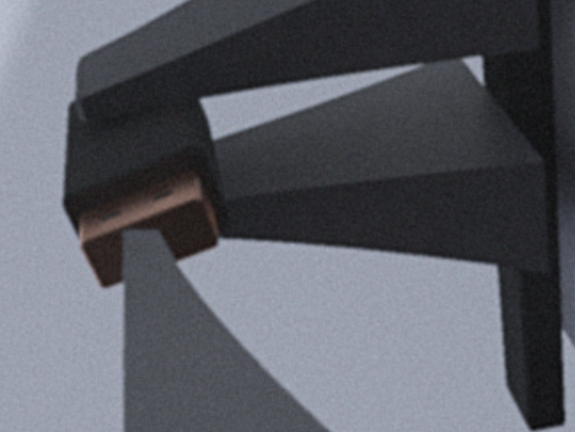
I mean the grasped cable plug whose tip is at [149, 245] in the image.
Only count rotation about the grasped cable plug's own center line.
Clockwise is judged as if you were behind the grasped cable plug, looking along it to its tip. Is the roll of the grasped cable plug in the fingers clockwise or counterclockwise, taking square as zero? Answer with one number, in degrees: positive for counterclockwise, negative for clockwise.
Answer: -9
